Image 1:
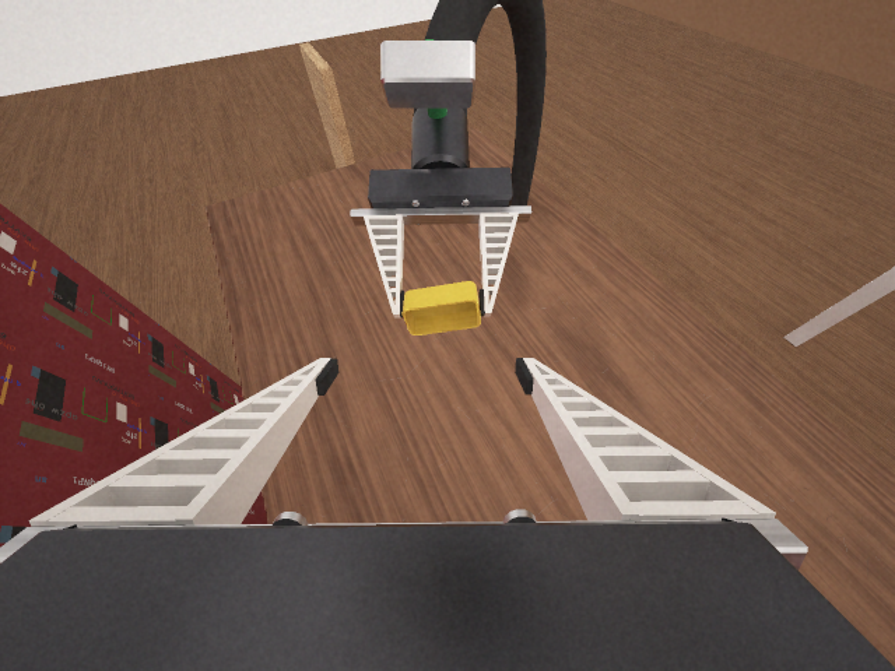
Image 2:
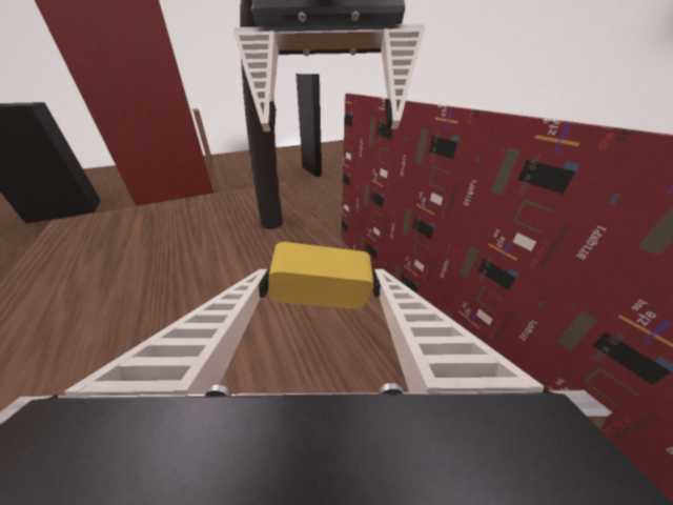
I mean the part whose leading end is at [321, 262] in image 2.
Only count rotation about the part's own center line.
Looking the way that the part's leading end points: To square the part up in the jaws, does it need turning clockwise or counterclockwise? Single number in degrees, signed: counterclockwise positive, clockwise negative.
+10
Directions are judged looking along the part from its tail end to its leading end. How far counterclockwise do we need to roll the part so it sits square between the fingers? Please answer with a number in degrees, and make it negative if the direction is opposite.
+10
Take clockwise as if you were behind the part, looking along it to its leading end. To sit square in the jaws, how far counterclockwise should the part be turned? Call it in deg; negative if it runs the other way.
+10
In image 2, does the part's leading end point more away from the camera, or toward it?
Away
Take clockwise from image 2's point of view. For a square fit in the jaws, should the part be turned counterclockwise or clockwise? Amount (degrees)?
10 degrees counterclockwise
